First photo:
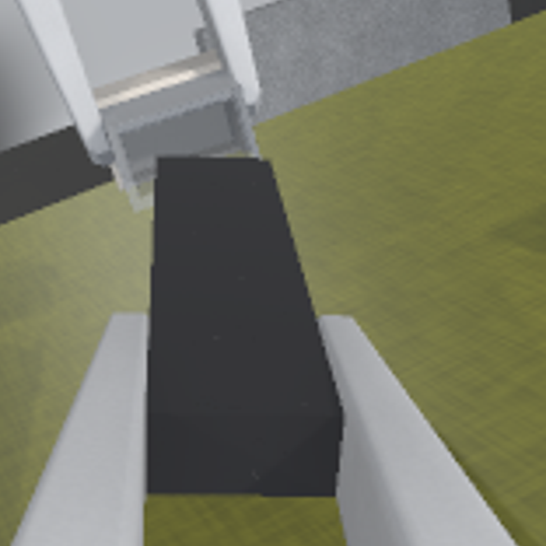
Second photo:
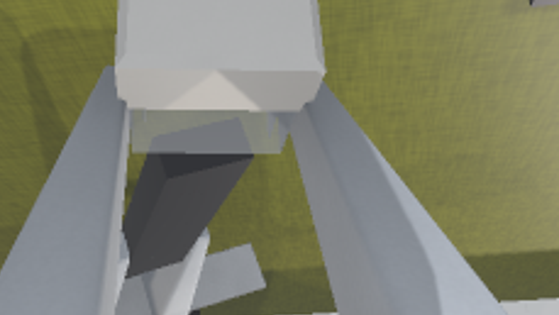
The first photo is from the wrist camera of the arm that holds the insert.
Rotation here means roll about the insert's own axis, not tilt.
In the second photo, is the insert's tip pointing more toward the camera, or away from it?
Toward
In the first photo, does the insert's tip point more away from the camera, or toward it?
Away
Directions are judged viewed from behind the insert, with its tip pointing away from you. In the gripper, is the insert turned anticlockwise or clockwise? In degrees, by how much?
0.2 deg clockwise
